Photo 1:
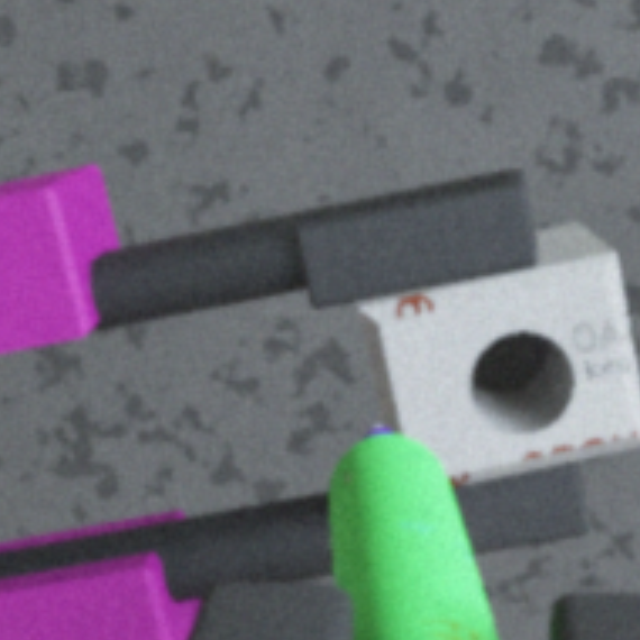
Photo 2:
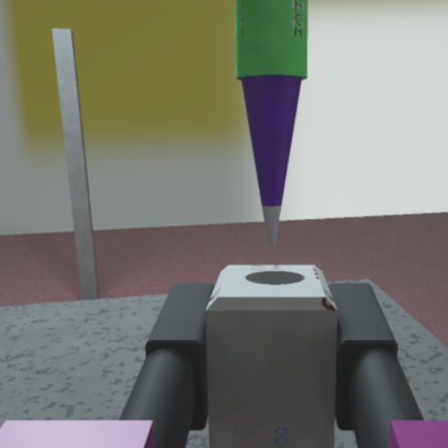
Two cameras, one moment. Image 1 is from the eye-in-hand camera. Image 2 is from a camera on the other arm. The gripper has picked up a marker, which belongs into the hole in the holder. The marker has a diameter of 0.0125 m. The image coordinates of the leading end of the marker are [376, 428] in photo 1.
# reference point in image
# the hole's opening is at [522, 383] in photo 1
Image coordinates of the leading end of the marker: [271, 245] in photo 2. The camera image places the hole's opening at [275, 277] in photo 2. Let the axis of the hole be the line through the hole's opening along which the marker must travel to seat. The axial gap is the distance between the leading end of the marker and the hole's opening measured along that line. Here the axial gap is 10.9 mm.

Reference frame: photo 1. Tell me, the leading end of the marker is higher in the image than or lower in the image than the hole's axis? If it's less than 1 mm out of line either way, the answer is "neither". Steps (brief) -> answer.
Leading end at [376, 428], hole at [522, 383]
Gap along the axis ≈ 10.9 mm
Pushed straight in, it lands at [372, 409]
Its miss has a component of 24.7 px toward the bottom of the picture
Scale that way ≈ 7.75 px/mm
Offset = 24.7 / 7.75 = 3.2 mm
So: lower
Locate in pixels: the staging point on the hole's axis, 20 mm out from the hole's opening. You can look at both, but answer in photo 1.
[543, 417]
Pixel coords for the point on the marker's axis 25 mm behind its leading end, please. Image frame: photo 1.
[386, 481]
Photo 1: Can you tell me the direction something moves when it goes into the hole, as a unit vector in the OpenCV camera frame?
[-0.05, -0.25, 0.97]
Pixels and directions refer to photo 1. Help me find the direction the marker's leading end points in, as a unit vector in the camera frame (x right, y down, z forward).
[-0.05, -0.25, 0.97]
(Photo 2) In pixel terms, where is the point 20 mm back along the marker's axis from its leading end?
[271, 135]
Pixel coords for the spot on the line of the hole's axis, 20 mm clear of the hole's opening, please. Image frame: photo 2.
[275, 187]
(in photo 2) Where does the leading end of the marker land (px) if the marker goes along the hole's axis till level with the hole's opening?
[271, 301]
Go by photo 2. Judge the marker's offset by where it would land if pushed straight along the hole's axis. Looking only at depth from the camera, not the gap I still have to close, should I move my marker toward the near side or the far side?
Toward the far side.
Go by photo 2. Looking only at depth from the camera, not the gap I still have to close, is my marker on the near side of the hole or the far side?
It's on the near side.
